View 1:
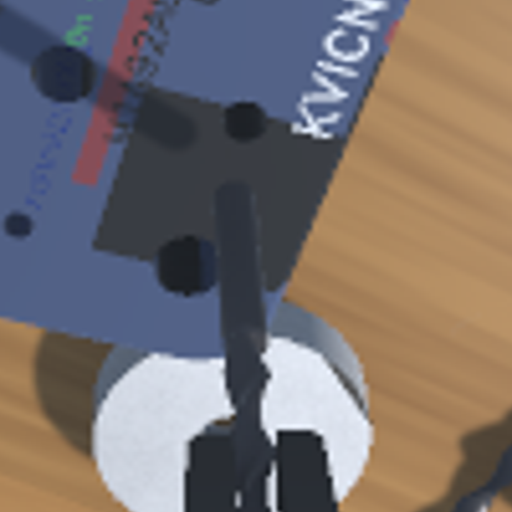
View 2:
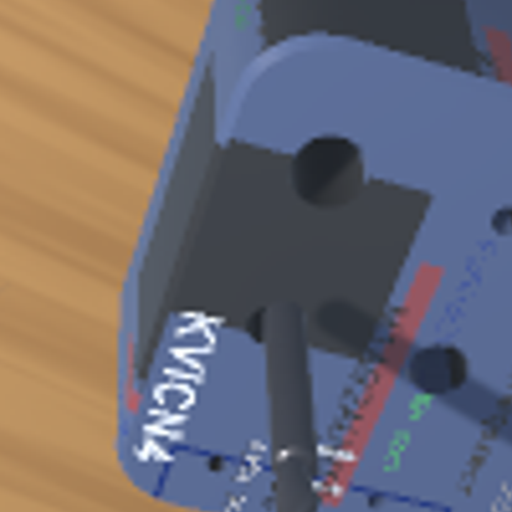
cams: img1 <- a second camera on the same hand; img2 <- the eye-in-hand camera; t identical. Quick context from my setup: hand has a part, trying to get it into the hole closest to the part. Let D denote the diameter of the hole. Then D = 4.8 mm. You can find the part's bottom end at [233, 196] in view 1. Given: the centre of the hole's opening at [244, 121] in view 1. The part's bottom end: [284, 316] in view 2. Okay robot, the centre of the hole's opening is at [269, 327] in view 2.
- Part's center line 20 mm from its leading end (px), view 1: [242, 314]
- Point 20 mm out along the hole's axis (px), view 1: [253, 234]
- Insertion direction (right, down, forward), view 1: [-0.05, -0.71, 0.71]
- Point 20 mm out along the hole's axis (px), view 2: [277, 443]
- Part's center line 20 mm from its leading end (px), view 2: [293, 436]
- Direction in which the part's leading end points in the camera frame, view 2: [-0.05, -0.72, 0.69]
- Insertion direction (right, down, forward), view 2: [-0.05, -0.72, 0.69]
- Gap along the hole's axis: 6 mm
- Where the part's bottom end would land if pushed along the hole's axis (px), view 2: [281, 284]
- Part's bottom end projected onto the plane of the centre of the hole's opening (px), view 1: [231, 165]
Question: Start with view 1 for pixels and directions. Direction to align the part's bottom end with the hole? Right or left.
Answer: Right
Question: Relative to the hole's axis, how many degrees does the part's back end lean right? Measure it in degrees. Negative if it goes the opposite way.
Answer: 0
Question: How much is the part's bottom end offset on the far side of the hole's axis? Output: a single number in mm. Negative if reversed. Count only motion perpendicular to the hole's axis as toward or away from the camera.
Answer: +5
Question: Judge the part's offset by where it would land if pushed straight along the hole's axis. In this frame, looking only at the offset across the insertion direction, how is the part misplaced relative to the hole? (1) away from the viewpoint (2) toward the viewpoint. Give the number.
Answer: 1
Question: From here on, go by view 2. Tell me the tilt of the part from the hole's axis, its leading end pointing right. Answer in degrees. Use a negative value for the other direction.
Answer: 0
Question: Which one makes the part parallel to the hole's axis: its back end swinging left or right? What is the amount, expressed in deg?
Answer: 0°
